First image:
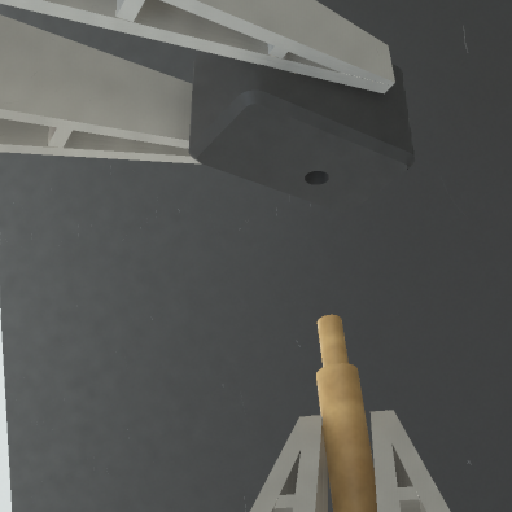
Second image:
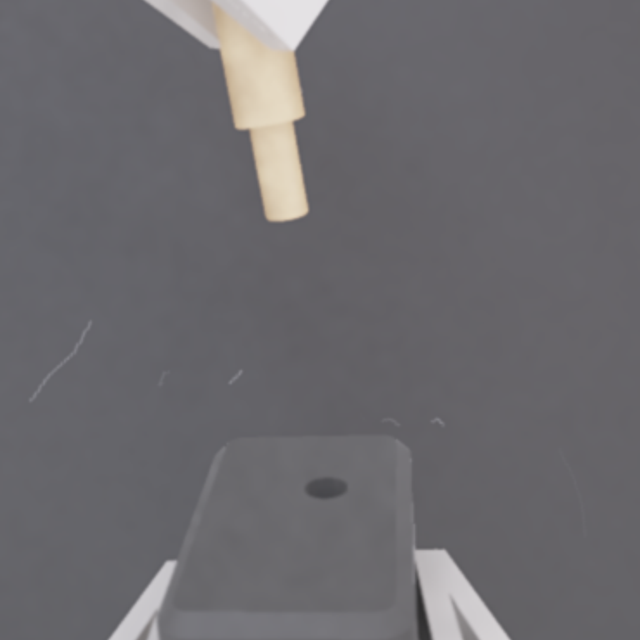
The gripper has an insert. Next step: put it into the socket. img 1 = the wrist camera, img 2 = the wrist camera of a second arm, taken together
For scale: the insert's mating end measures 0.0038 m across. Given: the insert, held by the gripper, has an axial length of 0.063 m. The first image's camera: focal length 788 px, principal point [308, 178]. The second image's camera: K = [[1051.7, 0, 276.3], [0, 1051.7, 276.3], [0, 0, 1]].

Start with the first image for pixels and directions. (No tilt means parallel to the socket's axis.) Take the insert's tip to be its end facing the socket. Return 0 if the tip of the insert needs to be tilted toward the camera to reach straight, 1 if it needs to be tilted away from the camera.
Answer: 0

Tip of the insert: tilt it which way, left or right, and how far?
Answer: 4° to the right

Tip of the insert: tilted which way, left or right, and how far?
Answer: 4° to the left

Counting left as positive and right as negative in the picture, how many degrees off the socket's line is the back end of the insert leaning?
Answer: -4°

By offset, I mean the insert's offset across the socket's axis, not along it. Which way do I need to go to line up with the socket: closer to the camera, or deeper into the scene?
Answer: Deeper into the scene.

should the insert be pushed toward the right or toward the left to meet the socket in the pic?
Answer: toward the left
